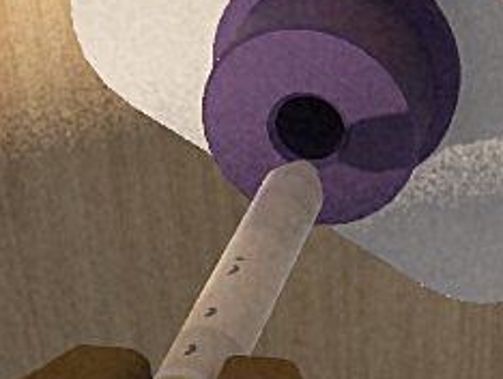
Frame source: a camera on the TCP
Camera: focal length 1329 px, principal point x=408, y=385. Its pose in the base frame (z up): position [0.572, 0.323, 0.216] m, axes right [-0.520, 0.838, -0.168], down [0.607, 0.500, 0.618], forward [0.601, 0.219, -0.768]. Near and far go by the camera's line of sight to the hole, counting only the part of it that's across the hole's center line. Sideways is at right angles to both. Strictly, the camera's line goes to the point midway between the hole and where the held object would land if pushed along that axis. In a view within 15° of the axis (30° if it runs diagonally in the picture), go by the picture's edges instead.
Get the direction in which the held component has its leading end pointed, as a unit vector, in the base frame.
[-0.04, 0.02, -1.00]
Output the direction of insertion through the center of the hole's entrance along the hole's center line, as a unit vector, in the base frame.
[0.00, 0.00, -1.00]
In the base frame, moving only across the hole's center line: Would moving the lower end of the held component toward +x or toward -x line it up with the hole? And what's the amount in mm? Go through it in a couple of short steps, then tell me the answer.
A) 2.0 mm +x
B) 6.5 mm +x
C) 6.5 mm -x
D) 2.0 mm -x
Move to the right ≈ -1.2 mm, along [-0.12, 0.99, 0.00]
Move further from the camera ≈ -2.2 mm, along [0.99, 0.12, 0.00]
x: -1.2 × -0.12 + -2.2 × 0.99 = -2.0 mm
So: D
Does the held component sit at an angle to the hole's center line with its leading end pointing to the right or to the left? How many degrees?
1° right
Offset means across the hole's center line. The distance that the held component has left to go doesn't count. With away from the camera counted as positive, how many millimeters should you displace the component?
-2.2 mm
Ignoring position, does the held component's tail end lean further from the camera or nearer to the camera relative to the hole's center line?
further
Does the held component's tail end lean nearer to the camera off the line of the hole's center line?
no
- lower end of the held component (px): x=303, y=174
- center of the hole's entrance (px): x=308, y=131
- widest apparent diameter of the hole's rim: 72 px
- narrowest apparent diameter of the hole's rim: 61 px
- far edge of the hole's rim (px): x=295, y=159
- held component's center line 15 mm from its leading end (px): x=254, y=268
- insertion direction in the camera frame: [0.17, -0.62, 0.77]
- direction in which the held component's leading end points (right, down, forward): [0.20, -0.63, 0.75]
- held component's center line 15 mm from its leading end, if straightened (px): x=260, y=266
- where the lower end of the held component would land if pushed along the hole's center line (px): x=311, y=156
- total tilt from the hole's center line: 2°
